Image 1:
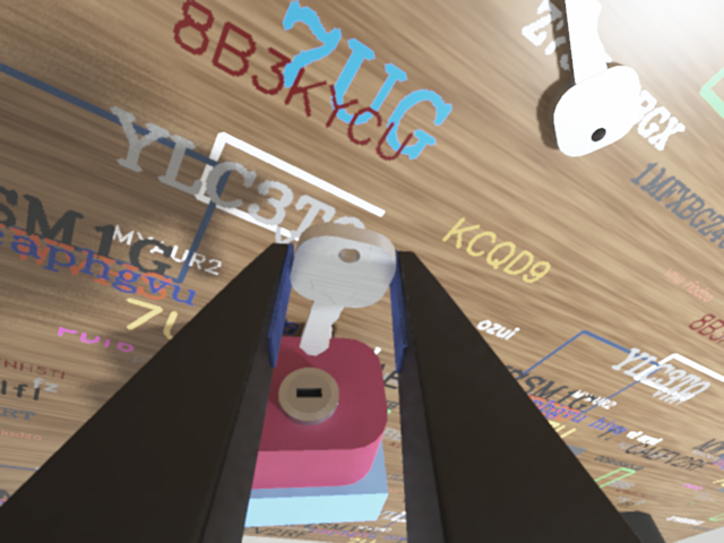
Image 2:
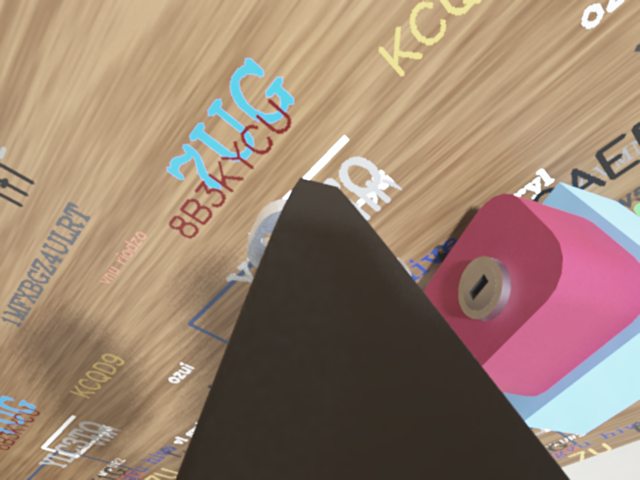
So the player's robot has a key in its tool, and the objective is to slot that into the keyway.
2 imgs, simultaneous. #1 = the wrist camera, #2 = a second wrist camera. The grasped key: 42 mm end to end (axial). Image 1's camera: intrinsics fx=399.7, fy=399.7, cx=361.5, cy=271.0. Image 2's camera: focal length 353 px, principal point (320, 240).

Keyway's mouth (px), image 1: (309, 392)
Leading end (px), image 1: (312, 350)
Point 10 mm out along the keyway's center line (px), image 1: (310, 372)
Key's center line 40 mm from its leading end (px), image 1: (352, 240)
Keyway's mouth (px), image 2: (478, 287)
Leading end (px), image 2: (407, 274)
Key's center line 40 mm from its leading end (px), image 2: (260, 231)
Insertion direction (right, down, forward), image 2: [0.95, 0.24, 0.22]
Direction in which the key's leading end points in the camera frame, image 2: [0.88, 0.26, 0.39]
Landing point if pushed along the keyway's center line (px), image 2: (480, 291)
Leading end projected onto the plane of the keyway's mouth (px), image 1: (308, 397)
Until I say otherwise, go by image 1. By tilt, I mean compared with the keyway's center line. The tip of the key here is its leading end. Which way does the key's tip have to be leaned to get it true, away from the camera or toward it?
Toward
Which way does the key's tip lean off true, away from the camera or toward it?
Away
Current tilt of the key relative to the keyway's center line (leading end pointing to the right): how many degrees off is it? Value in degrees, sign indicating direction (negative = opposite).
-8
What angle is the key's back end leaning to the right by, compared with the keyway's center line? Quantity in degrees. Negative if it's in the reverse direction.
8
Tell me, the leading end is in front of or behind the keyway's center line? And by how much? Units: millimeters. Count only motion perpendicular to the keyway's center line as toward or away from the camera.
In front, 2 mm
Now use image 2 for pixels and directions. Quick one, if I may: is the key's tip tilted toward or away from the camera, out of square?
Away
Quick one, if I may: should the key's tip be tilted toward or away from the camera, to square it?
Toward
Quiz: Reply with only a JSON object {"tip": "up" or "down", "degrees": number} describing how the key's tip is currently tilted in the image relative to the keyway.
{"tip": "down", "degrees": 2}
